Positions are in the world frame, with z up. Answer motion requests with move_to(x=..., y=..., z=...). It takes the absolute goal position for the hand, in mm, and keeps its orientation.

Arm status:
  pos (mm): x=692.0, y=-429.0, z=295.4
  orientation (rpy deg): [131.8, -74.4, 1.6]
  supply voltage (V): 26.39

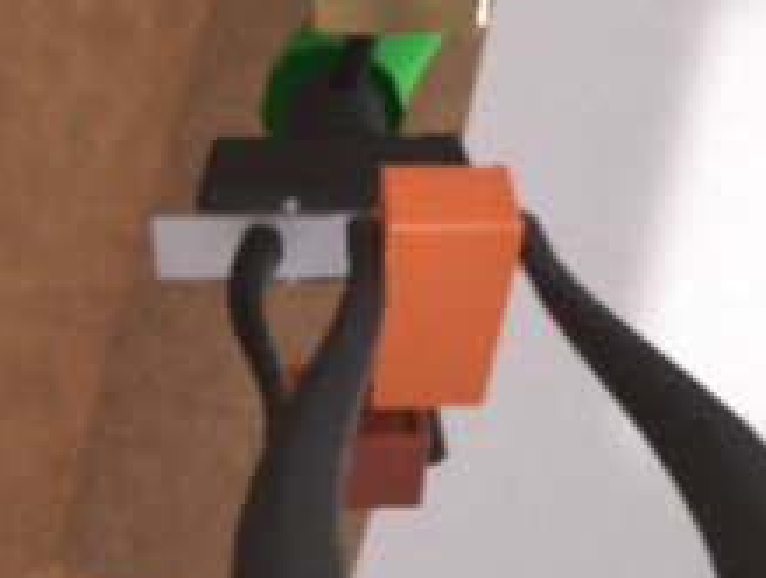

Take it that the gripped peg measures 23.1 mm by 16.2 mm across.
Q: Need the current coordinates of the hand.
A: x=692.0, y=-429.0, z=295.4
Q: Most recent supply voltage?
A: 26.39 V
